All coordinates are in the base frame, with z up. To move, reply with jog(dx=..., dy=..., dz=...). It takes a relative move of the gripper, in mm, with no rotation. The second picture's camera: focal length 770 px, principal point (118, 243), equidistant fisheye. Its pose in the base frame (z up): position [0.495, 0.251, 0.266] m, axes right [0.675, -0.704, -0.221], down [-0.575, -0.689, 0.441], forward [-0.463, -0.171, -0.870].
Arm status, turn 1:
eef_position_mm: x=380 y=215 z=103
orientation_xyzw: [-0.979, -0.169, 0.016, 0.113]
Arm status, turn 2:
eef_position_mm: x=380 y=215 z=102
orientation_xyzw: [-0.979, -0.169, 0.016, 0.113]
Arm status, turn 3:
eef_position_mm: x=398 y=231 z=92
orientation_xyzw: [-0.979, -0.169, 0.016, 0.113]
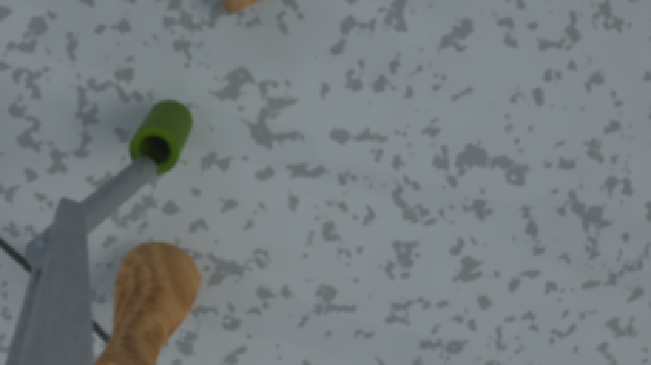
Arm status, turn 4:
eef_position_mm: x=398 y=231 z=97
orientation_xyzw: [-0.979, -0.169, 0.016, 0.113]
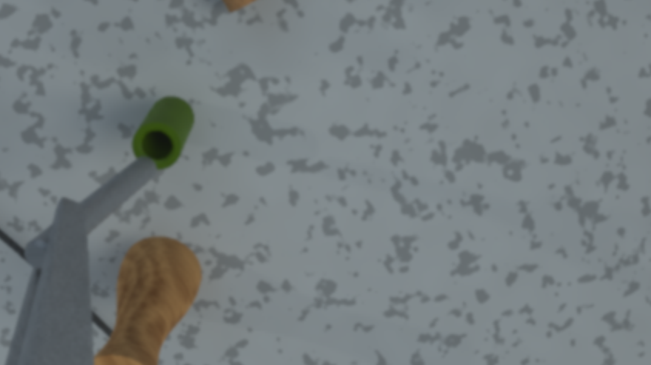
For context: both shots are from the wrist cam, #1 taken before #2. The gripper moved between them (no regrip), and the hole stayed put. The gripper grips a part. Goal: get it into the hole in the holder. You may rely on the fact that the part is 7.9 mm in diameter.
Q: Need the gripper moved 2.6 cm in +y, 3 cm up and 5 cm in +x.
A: jog(dx=50, dy=26, dz=30)

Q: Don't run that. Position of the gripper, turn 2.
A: x=380 y=215 z=102
